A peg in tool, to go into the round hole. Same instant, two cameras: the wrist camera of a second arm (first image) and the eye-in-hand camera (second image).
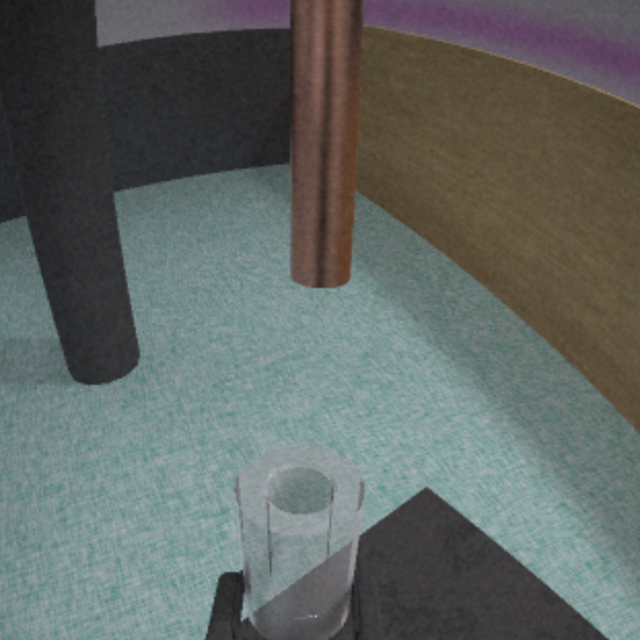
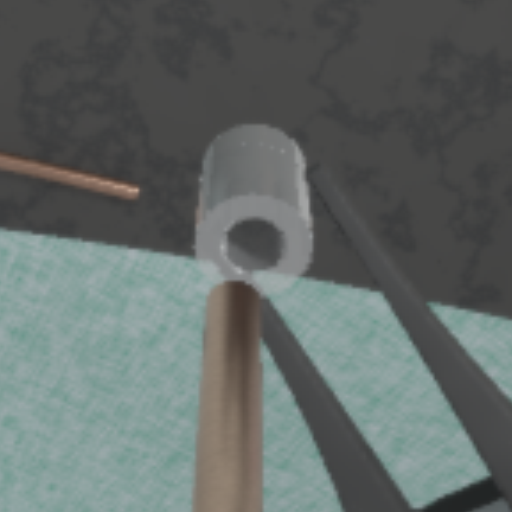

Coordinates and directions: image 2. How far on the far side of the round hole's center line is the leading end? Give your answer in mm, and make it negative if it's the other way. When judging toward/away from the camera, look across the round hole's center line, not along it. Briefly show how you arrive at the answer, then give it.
Image 2: leading end at (233, 304), round hole at (253, 247)
Image 1: leading end at (320, 276), round hole at (299, 487)
Let g be the gap along the axis, d the offset away from image 2's camera, and s the offset to the right in image 2
s ≈ -3.1 mm
In image 2 it looks 8.5 mm out along the axis: 0.48 g + 0.87 d + 0.02 s = 8.5
In image 1 it looks 29.8 mm out along the axis: 0.72 g - 0.57 d - 0.4 s = 29.8
Solving: g = 33.0 mm, d = -8.4 mm
Final answer: -8.4
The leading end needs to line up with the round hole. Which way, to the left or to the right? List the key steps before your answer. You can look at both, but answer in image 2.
Leading end at (233, 304), round hole at (253, 247)
Gap along the axis ≈ 33.1 mm
Pushed straight in, it lands at (236, 204)
Its miss has a component of 17.7 px to the left
Scale that way ≈ 5.66 px/mm
Offset = 17.7 / 5.66 = 3.1 mm
Final answer: right
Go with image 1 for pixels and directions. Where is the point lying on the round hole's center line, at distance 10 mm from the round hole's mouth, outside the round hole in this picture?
(300, 440)
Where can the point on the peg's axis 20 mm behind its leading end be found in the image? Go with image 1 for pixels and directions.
(324, 138)
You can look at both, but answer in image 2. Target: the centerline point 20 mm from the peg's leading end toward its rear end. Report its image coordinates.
(231, 384)
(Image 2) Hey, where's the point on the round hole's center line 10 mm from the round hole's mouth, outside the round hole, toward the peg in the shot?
(253, 275)
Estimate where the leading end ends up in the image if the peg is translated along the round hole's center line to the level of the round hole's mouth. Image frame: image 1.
(314, 452)
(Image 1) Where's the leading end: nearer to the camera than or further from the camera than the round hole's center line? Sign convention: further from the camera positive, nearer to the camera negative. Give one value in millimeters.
8.8
